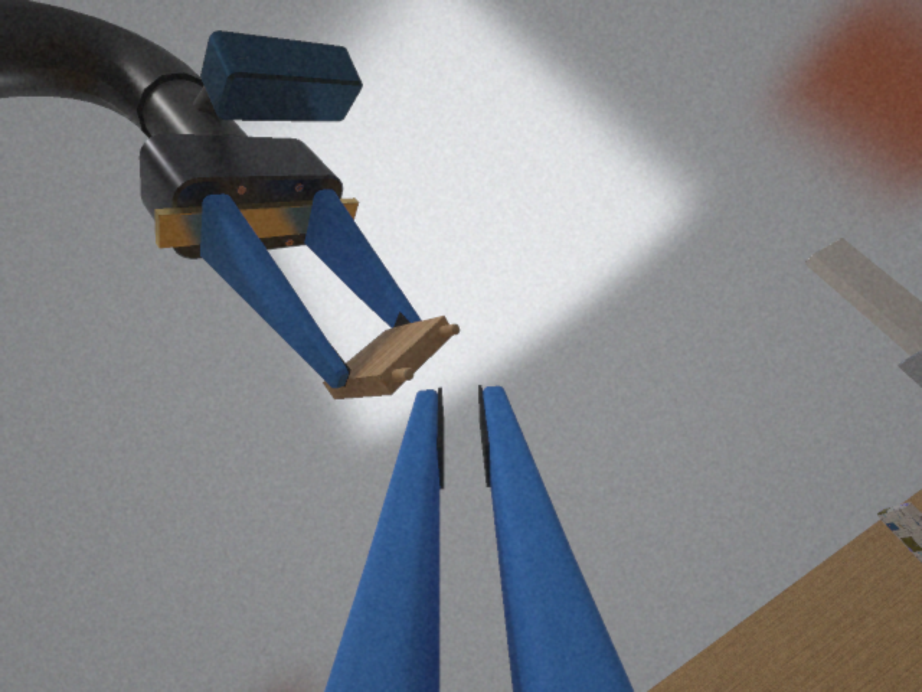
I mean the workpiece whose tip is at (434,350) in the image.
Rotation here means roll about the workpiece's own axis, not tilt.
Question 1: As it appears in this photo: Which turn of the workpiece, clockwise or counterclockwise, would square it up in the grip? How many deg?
19.8° clockwise
